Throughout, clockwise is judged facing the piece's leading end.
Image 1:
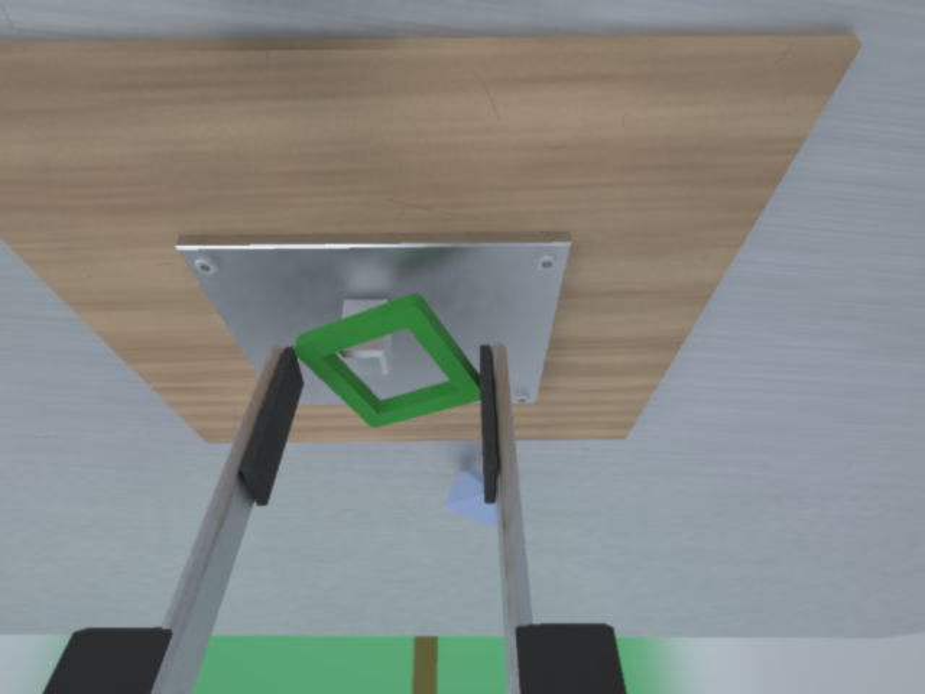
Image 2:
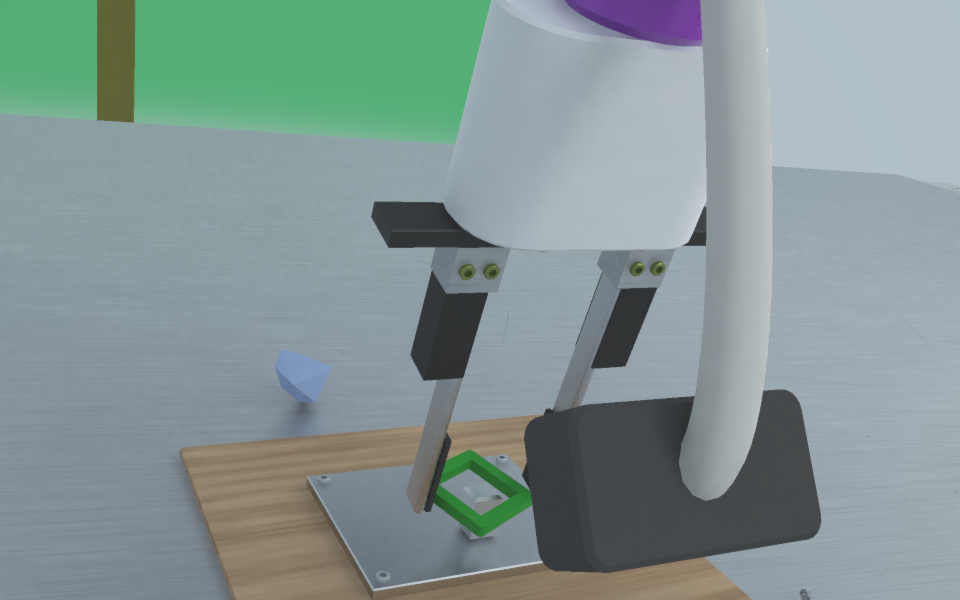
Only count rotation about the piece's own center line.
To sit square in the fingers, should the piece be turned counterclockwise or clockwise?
Counterclockwise
